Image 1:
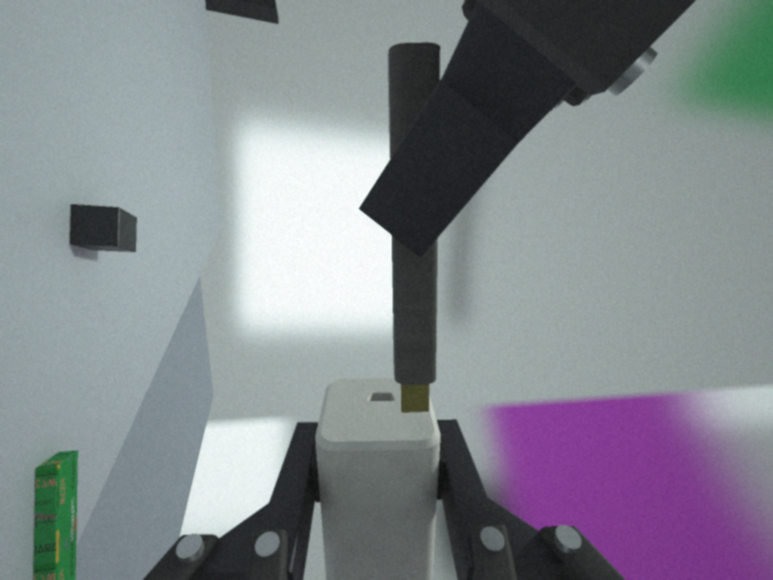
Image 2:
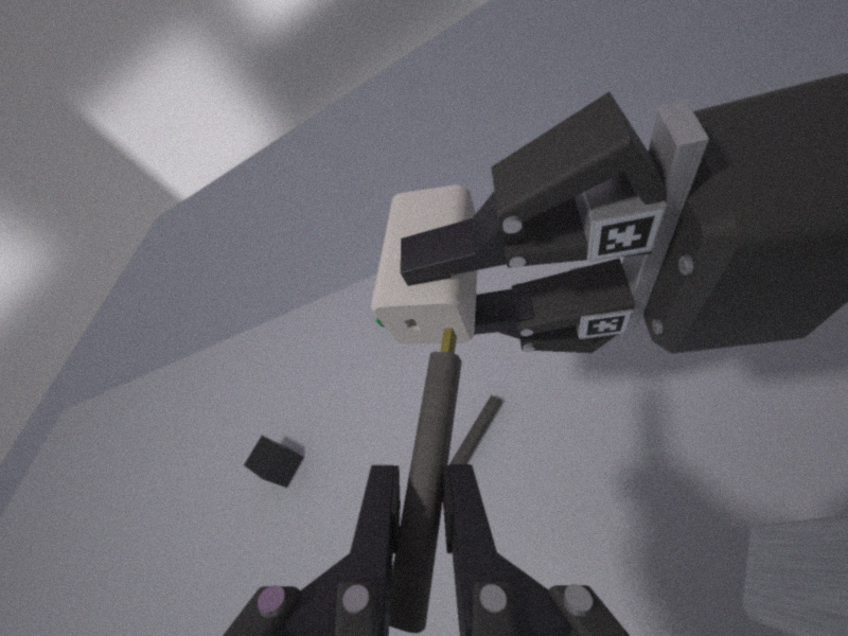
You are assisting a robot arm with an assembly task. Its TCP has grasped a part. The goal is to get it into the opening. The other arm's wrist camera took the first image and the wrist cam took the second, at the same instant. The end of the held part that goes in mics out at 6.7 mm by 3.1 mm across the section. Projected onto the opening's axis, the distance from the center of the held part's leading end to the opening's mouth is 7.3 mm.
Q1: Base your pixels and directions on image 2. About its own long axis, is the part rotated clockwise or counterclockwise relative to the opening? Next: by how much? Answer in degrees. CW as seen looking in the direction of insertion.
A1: 0°
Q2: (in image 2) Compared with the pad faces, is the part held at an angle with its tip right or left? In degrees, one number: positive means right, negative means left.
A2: 11
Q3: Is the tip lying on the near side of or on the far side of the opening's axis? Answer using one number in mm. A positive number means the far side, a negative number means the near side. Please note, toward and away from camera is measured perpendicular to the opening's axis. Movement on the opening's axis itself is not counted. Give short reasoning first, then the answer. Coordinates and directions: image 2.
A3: Image 2: tip at [450, 332], opening at [411, 324]
Image 1: tip at [414, 408], opening at [381, 396]
Let g be the gap along the axis, d the offset away from image 2's camera, and s the offset to the right in image 2
s ≈ 12.9 mm
In image 2 it looks 0.6 mm out along the axis: 0.89 g + 0.46 d - 0.02 s = 0.6
In image 1 it looks 7.9 mm across the axis (right is positive): -0.96 d - 0.29 s = 7.9
Solving: g = 7.2 mm, d = -12.1 mm
So: -12.1
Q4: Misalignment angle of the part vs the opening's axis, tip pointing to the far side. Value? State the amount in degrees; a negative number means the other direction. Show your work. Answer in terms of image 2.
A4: If it were straight, the part would be seen about 63° from end-on
It's seen about 65° from end-on
Its back end leans 65 - 63 = 2° to the far side, so its tip points to the near side
So: -2
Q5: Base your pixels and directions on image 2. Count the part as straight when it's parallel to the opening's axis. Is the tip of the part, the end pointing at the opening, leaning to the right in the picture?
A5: Yes
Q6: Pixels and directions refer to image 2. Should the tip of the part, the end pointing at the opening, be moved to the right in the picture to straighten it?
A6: No
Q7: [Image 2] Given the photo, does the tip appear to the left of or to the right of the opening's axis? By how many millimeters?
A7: right, 12.9 mm
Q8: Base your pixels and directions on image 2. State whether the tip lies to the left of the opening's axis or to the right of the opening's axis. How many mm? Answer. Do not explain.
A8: right, 12.9 mm
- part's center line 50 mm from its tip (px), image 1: [413, 191]
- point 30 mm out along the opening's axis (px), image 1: [381, 297]
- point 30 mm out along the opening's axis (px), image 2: [399, 409]
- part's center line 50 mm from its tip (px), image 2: [422, 506]
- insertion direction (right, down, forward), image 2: [0.12, -0.88, 0.46]
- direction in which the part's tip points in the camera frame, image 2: [0.18, -0.89, 0.42]
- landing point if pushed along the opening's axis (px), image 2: [451, 311]
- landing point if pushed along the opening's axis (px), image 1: [413, 434]
